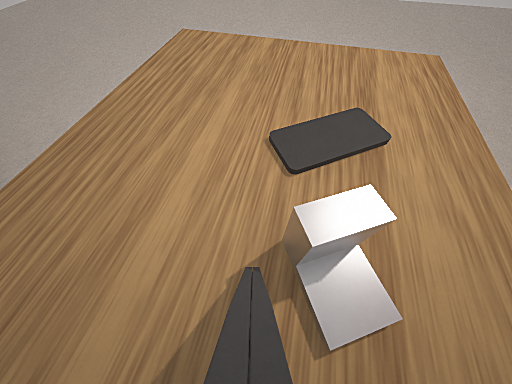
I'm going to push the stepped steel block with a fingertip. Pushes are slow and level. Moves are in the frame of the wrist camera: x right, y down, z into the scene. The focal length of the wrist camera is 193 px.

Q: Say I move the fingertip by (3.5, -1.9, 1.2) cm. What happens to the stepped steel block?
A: It slides, and turns clockwise by about 10° (seen from above).

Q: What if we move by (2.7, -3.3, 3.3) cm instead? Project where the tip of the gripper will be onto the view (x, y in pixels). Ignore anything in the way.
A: (282, 225)

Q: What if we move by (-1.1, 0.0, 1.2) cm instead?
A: (239, 271)
